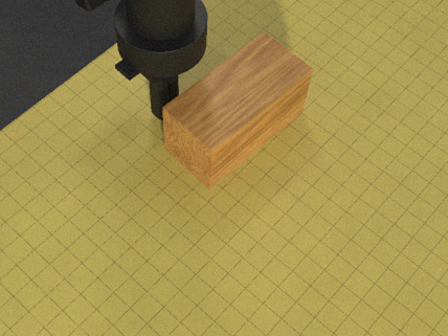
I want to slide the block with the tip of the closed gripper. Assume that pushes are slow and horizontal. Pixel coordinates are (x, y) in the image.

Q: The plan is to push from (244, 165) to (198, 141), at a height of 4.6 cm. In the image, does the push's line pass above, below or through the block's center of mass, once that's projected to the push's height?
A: Below it

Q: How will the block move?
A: It slides, and turns clockwise by about 25° (seen from above).
